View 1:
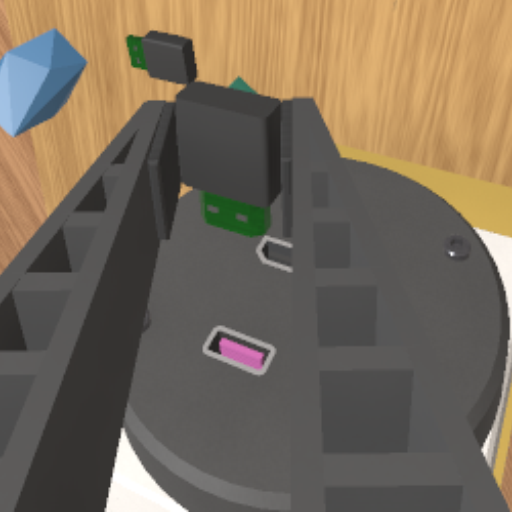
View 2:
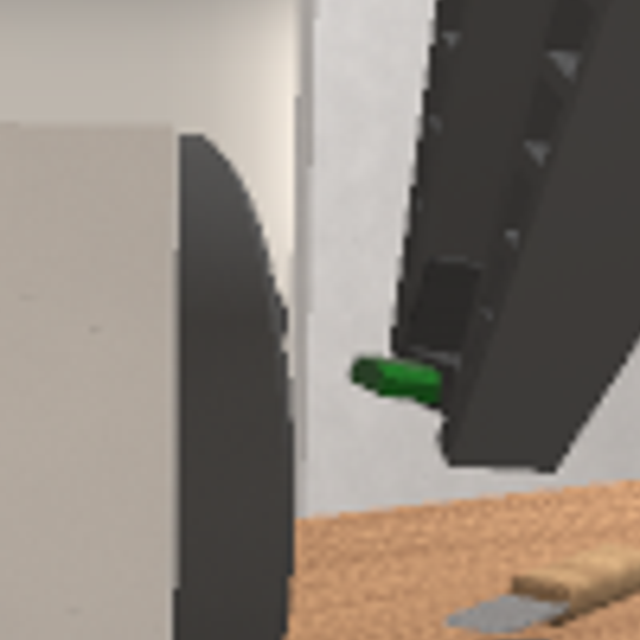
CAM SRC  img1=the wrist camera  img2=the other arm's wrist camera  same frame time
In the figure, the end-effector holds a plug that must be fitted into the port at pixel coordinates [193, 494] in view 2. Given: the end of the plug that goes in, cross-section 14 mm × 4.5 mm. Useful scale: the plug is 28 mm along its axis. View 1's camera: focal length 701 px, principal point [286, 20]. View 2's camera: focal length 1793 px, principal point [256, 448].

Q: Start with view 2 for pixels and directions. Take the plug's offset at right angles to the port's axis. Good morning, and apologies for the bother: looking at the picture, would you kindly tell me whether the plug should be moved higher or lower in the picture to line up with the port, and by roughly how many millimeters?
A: Lower, by 16 mm

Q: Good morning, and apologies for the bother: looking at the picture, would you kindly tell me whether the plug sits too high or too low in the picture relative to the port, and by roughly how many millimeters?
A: Too high, by 16 mm

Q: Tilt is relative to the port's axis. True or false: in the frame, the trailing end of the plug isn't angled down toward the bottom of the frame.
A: False

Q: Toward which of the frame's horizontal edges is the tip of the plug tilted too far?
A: Toward the top edge

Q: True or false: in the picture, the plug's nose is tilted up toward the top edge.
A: True
